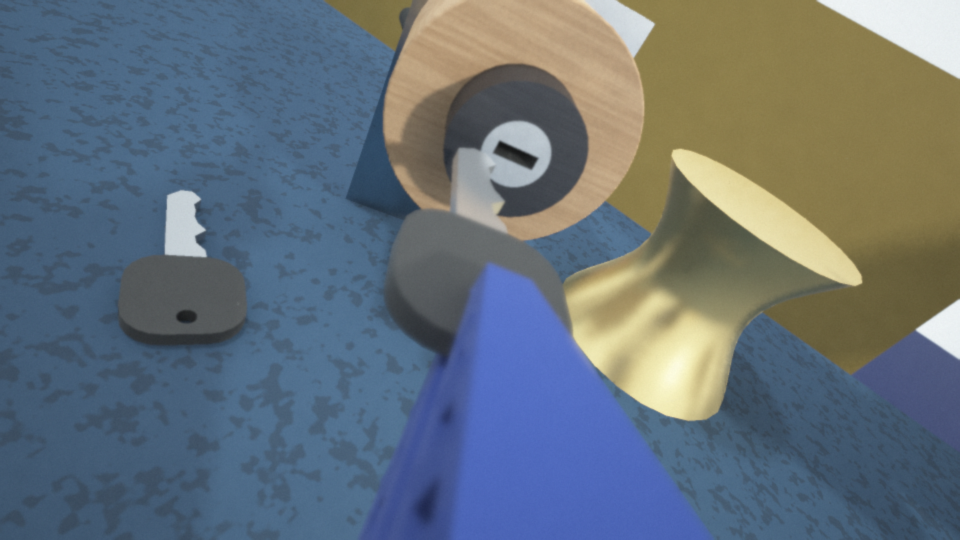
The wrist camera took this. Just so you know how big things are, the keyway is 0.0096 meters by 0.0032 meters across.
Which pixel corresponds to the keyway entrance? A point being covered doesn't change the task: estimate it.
(515, 155)
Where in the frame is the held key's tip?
(477, 156)
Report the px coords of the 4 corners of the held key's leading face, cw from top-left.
(473, 148), (486, 153), (480, 165), (468, 159)
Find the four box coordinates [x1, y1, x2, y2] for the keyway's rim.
[492, 139, 539, 170]
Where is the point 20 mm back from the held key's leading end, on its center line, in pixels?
(478, 209)
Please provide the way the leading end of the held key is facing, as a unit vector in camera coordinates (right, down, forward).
[-0.02, -0.62, 0.79]
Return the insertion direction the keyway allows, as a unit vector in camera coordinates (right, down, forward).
[-0.02, -0.62, 0.79]
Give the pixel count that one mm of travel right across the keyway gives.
4.7
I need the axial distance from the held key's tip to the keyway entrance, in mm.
7
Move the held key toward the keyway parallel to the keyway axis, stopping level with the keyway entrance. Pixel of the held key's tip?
(476, 141)
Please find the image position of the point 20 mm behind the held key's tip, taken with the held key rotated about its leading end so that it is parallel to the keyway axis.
(478, 209)
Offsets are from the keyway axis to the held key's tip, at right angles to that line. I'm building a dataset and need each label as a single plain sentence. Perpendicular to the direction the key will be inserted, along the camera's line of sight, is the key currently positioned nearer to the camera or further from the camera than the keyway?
It is positioned nearer to the camera.
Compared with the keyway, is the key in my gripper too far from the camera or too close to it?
It's too close to the camera.
